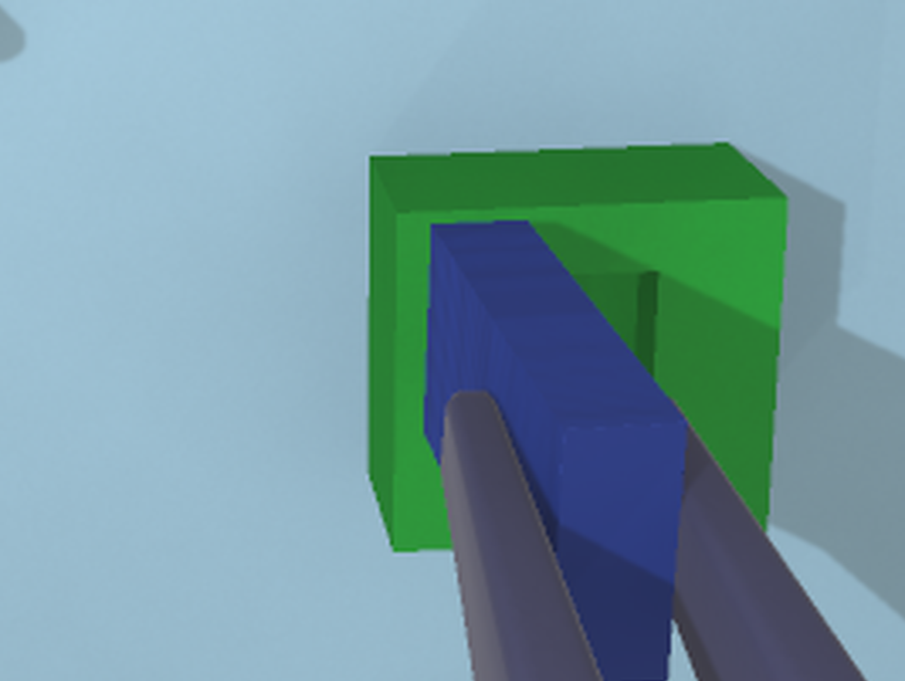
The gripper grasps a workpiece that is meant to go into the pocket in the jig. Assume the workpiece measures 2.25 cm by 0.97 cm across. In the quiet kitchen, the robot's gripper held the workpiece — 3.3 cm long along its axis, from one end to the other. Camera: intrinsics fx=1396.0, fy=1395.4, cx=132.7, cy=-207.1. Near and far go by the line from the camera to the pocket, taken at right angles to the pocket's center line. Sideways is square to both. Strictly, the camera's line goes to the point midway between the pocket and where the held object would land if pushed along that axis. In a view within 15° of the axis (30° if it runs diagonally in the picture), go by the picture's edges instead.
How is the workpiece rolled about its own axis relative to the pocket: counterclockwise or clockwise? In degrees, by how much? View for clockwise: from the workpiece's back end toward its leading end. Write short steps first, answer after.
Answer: Across its leading end, its midline runs from [426, 329] to [521, 324]
Matched to the pocket, that would run from [426, 330] to [521, 323]
So it's rolled about 1° clockwise
Final answer: clockwise, 1°
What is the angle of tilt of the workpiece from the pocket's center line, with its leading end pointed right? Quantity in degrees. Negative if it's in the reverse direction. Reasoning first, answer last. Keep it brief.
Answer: Leading end at [474, 326]
30 mm back along its center line: [602, 535]
If it were straight, that would be at [582, 537]
The difference has a component of 18.7 px right
At about 12.76 px/mm, that's 18.7 / 12.76 = 1.5 mm
Its back end leans asin(1.5 / 30) = 3° that way, so its leading end points left
Final answer: -3
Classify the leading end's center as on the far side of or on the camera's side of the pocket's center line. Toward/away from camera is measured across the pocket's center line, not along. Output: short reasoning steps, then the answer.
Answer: Leading end at [474, 326], pocket at [600, 380]
Gap along the axis ≈ 4.7 mm
Pushed straight in, it lands at [461, 301]
Its miss has a component of 134.9 px towards the camera
Scale that way ≈ 8.71 px/mm
Offset = 134.9 / 8.71 = 15.5 mm
Final answer: camera's side
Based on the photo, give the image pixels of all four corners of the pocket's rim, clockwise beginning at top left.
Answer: [551, 275], [658, 271], [648, 480], [544, 485]
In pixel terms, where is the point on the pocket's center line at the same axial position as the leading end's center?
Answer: [617, 407]
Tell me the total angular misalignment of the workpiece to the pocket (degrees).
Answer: 3°
